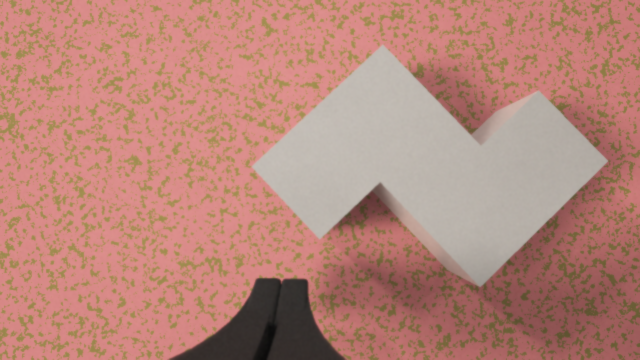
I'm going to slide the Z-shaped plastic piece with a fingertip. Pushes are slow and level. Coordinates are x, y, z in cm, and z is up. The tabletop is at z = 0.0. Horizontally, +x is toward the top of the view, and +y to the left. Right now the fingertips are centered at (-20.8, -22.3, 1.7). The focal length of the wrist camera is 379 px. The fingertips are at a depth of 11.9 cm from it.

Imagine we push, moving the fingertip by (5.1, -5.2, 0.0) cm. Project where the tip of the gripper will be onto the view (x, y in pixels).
(444, 143)

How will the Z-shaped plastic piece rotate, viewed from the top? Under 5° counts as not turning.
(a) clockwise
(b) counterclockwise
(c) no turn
c
